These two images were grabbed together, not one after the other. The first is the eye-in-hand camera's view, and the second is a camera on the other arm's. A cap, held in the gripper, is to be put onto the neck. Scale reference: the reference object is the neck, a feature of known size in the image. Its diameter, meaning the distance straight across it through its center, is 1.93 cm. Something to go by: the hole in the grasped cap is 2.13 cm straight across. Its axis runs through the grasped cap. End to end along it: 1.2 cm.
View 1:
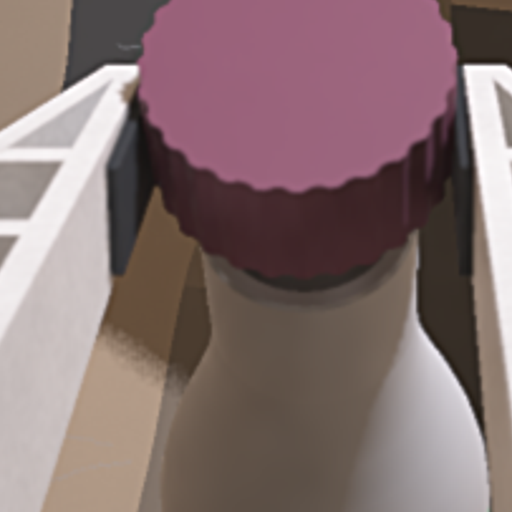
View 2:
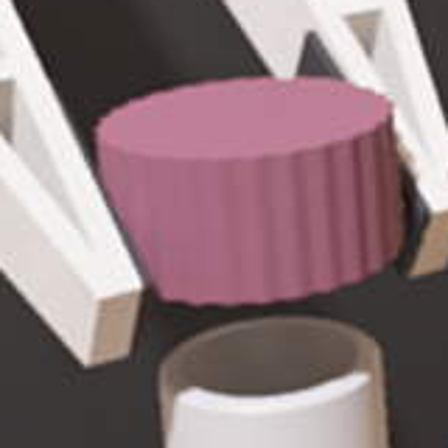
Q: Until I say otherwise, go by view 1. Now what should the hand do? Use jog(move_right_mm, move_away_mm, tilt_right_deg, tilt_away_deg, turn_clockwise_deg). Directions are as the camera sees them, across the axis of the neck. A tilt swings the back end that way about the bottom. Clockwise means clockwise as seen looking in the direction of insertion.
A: jog(0.0, 0.4, 0, 0, 0)
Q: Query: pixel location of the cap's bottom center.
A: (303, 149)
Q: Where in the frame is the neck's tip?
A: (307, 215)
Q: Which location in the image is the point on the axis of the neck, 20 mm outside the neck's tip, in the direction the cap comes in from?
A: (298, 71)
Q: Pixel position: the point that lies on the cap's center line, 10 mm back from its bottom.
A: (298, 75)
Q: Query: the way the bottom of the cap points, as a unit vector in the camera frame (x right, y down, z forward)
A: [0.01, 0.68, 0.73]
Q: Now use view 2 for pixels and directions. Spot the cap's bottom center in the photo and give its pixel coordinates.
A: (257, 248)
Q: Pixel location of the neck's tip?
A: (269, 359)
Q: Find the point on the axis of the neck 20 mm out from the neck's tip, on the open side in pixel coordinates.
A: (250, 139)
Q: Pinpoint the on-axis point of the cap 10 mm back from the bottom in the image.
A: (248, 137)
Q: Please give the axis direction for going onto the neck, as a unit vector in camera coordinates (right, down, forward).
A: [0.07, 0.97, 0.23]
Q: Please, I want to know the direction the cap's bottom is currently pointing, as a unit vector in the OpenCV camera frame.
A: [0.07, 0.97, 0.22]
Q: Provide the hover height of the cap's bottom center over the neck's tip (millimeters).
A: 10.1
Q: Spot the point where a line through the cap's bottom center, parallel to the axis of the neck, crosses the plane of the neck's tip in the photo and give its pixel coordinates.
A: (267, 357)
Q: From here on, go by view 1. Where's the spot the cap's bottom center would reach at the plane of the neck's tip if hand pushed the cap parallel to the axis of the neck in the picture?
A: (308, 219)
